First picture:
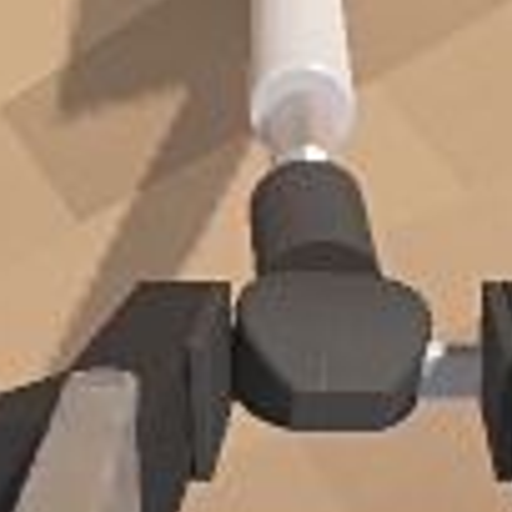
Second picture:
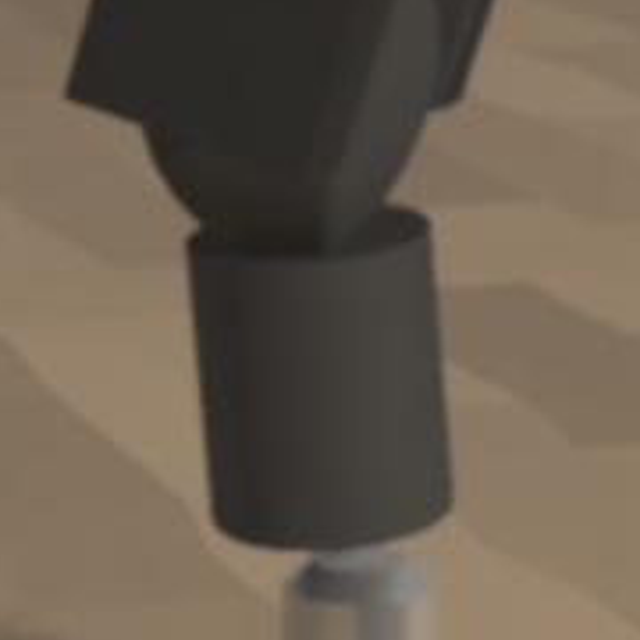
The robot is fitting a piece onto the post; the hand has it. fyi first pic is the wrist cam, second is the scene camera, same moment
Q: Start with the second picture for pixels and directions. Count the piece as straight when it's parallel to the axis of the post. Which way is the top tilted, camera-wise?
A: Toward the camera.
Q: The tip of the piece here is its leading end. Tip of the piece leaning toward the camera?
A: No
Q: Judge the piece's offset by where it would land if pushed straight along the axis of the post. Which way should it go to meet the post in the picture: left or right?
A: Right
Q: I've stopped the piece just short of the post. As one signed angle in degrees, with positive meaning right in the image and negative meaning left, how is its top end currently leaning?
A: -5.0°
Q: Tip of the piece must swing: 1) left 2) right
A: 1
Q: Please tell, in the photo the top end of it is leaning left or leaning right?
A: left
